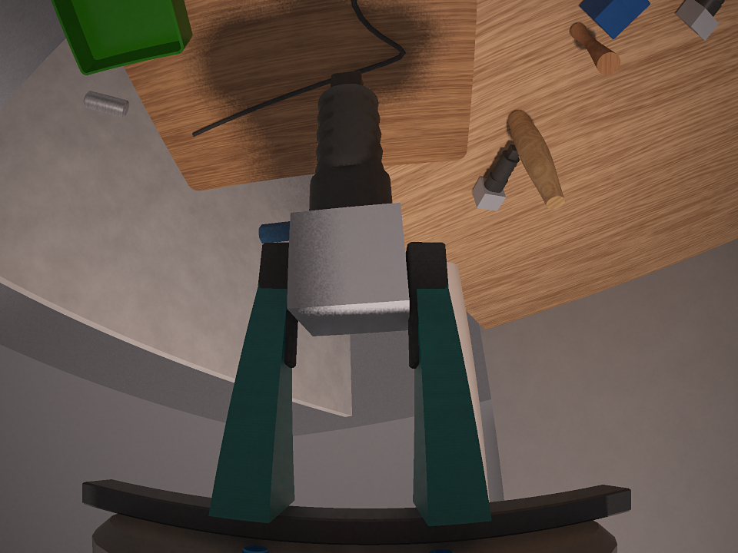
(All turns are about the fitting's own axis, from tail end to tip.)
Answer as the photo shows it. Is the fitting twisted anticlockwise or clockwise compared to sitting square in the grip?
Anticlockwise
